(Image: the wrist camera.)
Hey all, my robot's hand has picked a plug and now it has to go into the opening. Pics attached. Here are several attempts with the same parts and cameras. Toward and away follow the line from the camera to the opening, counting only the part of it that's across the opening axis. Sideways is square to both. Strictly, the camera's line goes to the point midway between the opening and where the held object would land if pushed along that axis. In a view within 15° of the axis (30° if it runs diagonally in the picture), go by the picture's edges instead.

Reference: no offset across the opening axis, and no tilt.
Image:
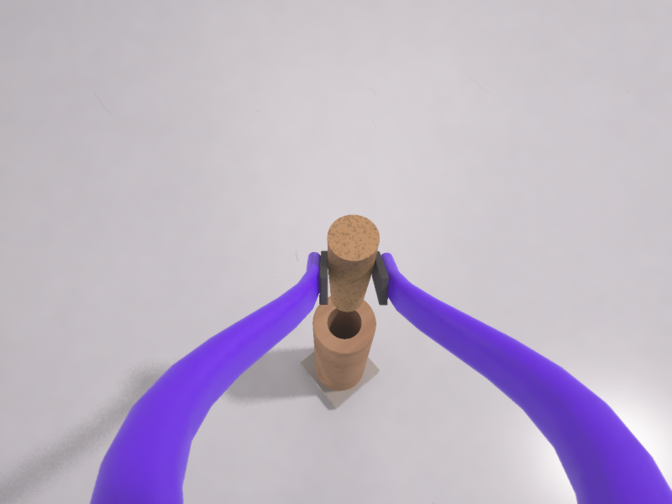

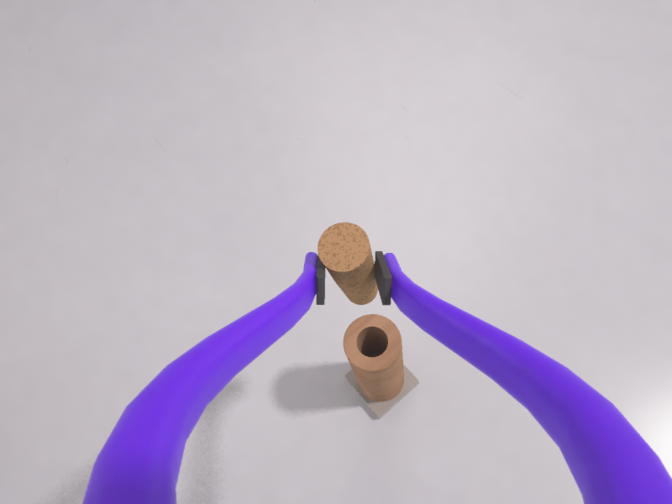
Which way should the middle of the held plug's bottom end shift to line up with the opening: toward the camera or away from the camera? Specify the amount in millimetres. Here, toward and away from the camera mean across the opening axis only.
Toward, 4.3 mm

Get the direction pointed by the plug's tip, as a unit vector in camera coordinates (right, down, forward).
[0.16, 0.33, 0.93]

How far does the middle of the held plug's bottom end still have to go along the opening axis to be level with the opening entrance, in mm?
47.5 mm

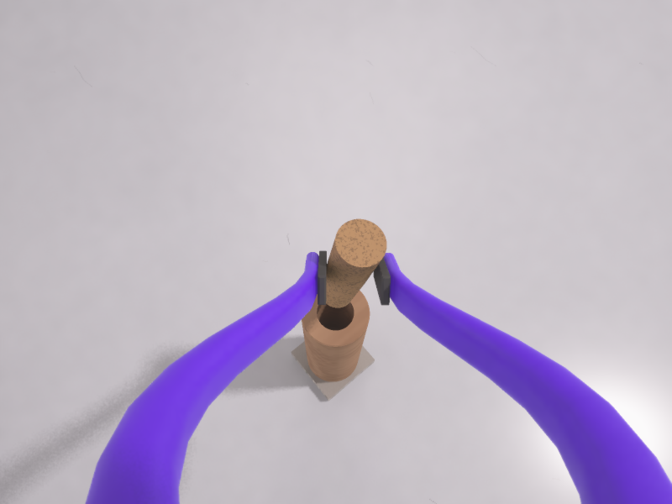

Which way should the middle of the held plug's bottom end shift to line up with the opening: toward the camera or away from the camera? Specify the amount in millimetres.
Toward, 3.6 mm

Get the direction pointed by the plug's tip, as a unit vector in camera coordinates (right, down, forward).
[-0.15, 0.38, 0.91]

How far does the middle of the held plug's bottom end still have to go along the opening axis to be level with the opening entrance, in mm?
11.5 mm

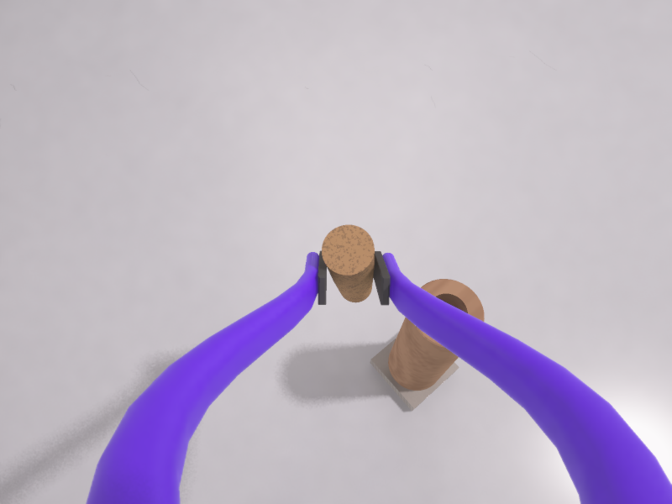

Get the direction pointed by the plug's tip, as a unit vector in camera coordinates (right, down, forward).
[0.09, 0.29, 0.95]

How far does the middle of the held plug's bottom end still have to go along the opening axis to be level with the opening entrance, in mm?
1.2 mm

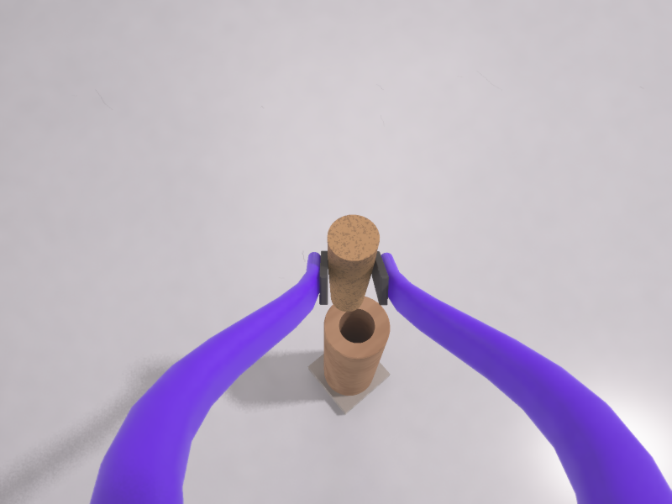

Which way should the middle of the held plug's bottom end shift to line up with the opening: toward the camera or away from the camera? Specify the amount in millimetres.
Toward, 3.1 mm

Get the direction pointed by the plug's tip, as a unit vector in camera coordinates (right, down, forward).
[-0.02, 0.45, 0.89]

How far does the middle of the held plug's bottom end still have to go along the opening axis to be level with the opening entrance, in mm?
19.9 mm

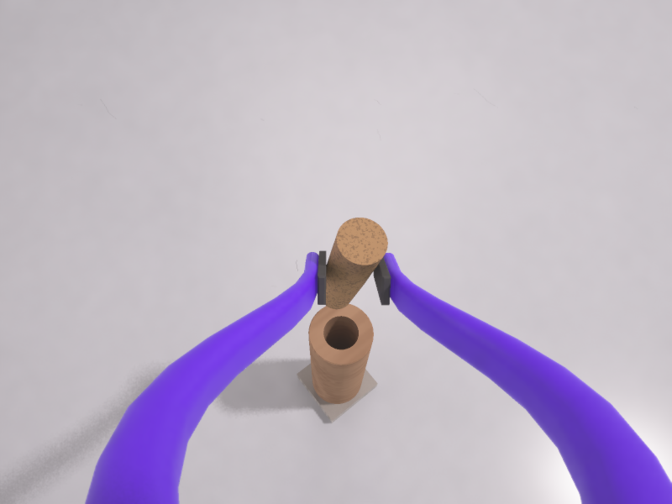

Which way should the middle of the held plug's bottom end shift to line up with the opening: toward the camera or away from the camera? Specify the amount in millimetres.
Toward, 4.9 mm

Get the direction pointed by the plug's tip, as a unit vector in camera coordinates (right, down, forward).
[-0.17, 0.40, 0.90]

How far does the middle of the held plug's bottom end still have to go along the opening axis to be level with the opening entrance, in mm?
25.0 mm

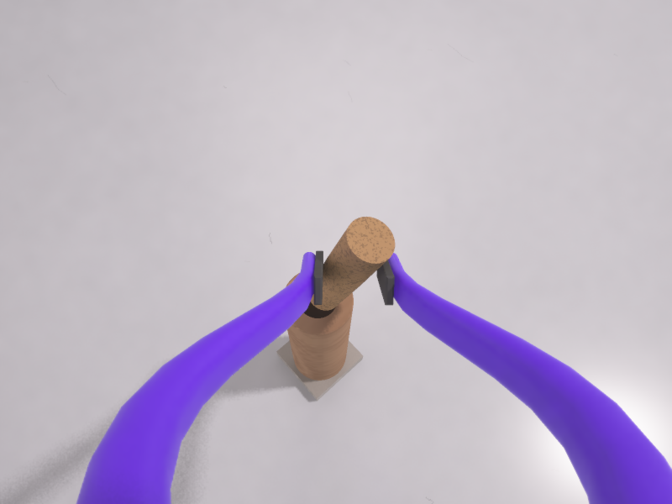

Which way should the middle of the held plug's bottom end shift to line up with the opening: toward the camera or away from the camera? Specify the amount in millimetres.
Toward, 0.1 mm

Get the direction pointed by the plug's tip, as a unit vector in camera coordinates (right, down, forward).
[-0.31, 0.42, 0.85]

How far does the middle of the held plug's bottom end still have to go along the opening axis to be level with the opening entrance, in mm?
4.6 mm

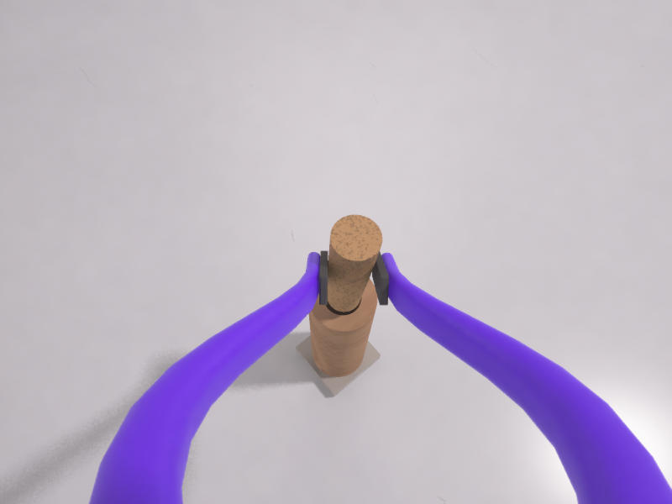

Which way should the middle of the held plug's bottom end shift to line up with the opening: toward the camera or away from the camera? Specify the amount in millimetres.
Away, 2.2 mm

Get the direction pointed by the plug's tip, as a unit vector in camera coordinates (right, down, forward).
[-0.07, 0.45, 0.89]

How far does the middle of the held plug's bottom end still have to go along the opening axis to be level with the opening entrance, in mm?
6.7 mm
